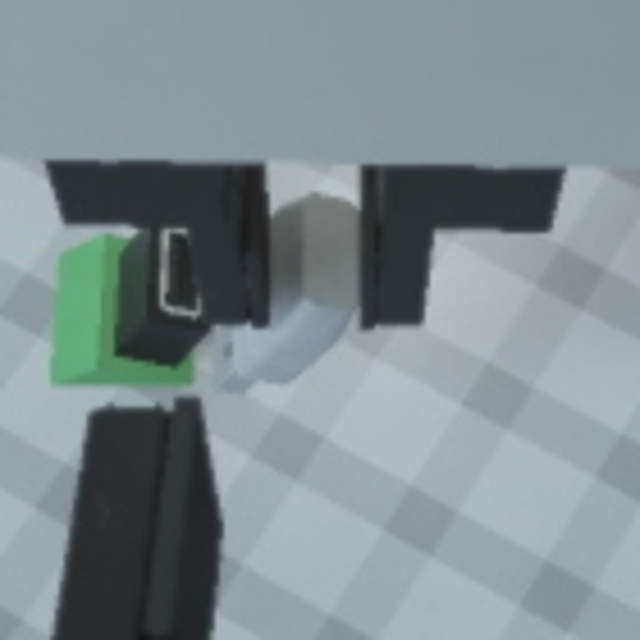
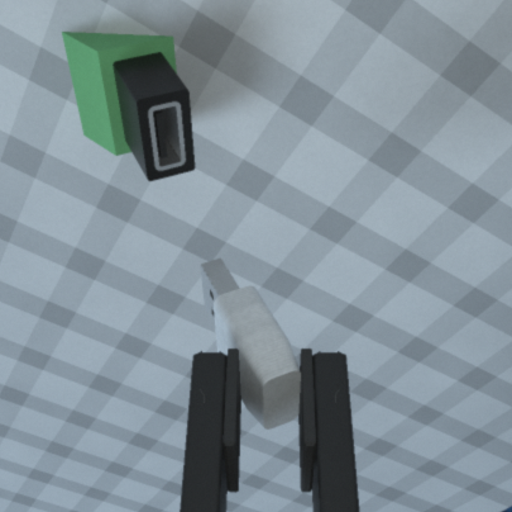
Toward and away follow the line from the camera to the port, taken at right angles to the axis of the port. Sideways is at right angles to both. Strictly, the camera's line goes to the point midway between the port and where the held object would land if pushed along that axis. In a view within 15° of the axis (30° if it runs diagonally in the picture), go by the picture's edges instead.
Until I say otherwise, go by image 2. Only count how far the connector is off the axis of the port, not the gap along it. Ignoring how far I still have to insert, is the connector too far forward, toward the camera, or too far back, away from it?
It's too far back.
